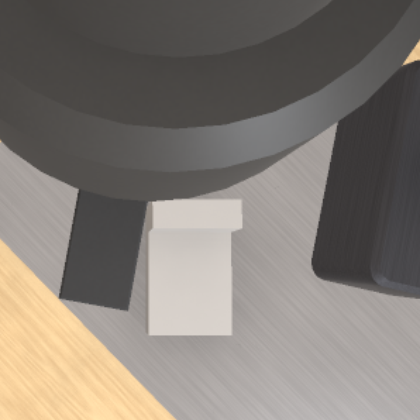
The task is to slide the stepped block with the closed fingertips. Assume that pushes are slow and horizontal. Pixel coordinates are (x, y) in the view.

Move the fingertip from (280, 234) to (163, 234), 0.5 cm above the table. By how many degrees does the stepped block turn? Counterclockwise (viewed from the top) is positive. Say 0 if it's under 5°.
41
